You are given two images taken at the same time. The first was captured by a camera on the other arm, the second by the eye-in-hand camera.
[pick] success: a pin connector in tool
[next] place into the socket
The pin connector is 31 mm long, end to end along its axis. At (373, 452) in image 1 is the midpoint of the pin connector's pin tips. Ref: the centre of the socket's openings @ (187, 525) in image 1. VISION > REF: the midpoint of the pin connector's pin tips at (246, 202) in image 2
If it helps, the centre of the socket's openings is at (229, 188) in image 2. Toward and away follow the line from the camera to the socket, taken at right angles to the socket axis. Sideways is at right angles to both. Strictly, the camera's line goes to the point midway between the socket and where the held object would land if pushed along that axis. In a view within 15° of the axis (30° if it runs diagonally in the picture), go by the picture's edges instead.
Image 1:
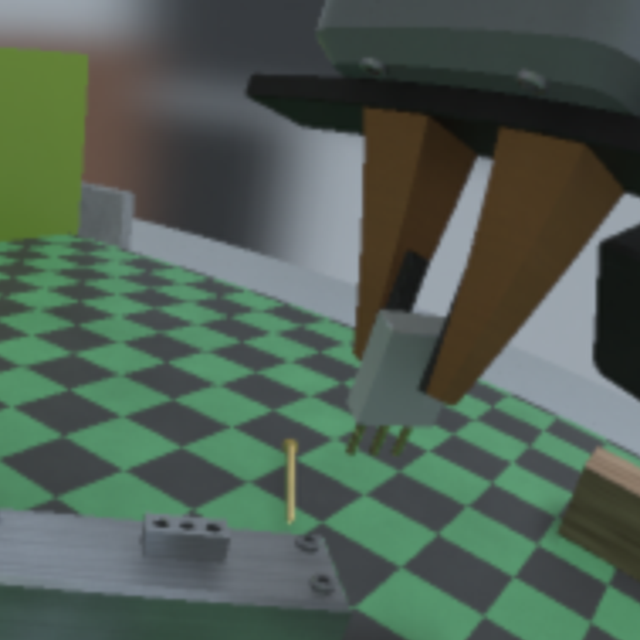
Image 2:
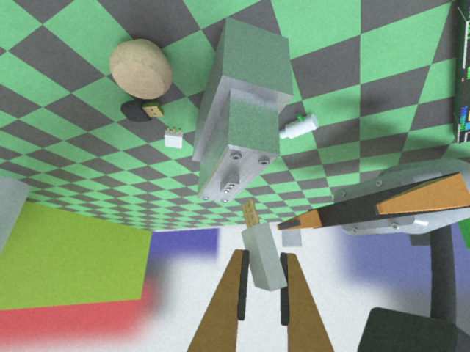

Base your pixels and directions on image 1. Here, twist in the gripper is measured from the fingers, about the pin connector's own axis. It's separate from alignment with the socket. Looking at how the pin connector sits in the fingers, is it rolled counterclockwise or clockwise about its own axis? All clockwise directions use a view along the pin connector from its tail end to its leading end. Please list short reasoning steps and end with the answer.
Across its leading end, its midline runs from (346, 451) to (399, 453)
Square in the fingers, that would run from (350, 459) to (394, 445)
So it's rolled about 20° clockwise
So: Clockwise

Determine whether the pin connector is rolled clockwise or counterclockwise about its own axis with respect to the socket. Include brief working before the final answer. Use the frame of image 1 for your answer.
Across its leading end, its midline runs from (346, 451) to (399, 453)
Matched to the socket, that would run from (345, 449) to (400, 455)
So it's rolled about 6° counterclockwise
So: Counterclockwise

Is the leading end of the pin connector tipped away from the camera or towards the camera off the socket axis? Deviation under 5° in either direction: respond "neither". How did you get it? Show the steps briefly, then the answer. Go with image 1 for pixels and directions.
If it were straight, the pin connector would be seen about 67° from end-on
It's seen about 51° from end-on
Its tail end leans 67 - 51 = 16° towards the camera, so its leading end points away from the camera
So: Away
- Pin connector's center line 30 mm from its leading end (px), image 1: (426, 326)
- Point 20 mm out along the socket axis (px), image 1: (204, 431)
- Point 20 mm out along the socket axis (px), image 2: (227, 224)
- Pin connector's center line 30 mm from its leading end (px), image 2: (269, 285)
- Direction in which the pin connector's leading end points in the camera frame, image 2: [-0.25, -0.92, 0.30]
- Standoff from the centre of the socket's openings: 18.2 mm
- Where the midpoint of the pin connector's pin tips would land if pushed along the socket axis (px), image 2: (247, 160)
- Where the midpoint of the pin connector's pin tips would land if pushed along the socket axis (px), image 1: (350, 531)

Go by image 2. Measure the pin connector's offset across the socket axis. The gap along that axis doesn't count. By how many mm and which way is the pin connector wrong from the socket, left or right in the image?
8.2 mm right

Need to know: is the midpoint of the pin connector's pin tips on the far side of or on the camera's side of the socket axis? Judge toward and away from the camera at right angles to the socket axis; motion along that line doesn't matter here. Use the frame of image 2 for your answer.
Camera's side

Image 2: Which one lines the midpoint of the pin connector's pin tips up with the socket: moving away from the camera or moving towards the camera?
Away
